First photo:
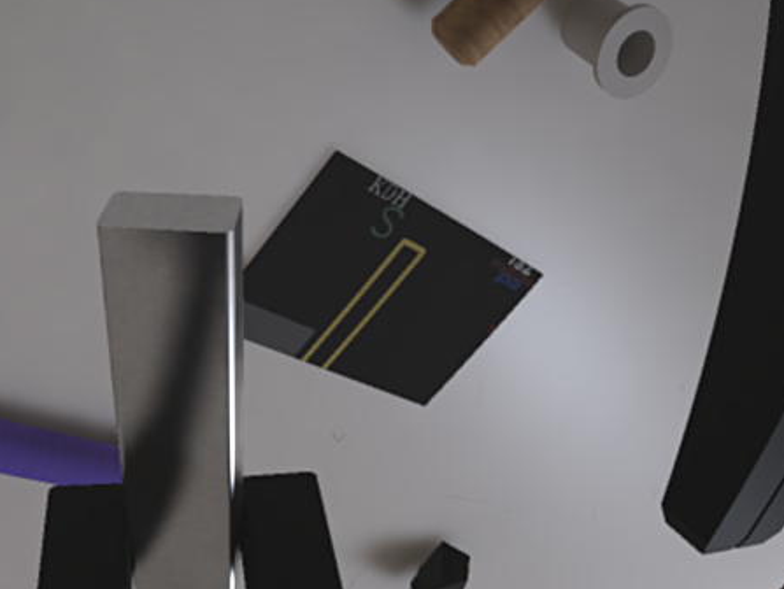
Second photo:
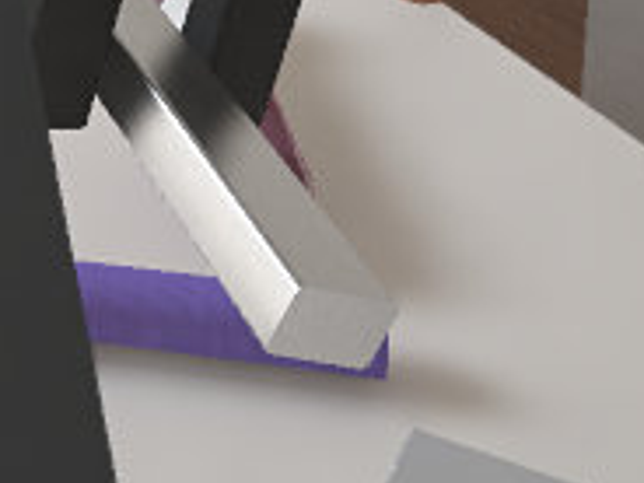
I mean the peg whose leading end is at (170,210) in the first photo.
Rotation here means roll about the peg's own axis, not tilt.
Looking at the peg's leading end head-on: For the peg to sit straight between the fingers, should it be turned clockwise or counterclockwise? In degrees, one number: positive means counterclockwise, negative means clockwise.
13
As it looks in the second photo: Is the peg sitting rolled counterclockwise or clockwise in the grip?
Clockwise
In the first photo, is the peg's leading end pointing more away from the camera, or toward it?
Toward
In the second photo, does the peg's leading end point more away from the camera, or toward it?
Toward
